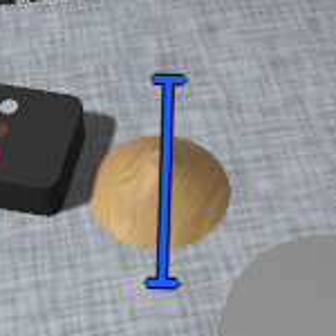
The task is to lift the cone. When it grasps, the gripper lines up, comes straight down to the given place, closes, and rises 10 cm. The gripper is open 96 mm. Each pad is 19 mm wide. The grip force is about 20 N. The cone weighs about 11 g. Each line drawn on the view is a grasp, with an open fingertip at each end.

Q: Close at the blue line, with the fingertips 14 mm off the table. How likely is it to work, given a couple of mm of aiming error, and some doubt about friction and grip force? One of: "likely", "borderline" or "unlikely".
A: unlikely
